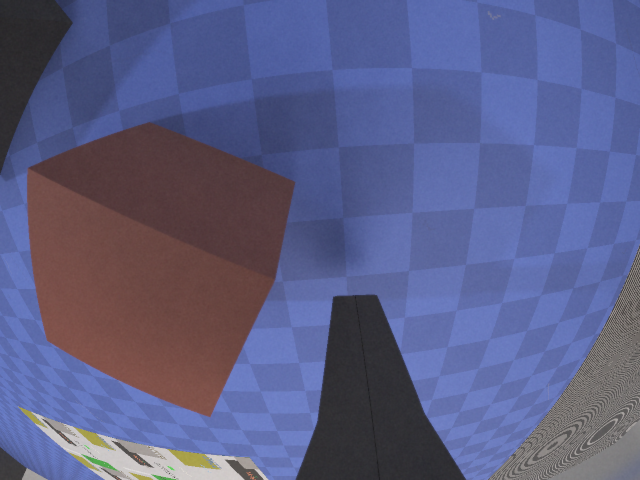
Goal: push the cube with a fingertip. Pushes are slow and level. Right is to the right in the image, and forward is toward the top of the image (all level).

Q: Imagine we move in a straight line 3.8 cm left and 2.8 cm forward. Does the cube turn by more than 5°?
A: Yes.
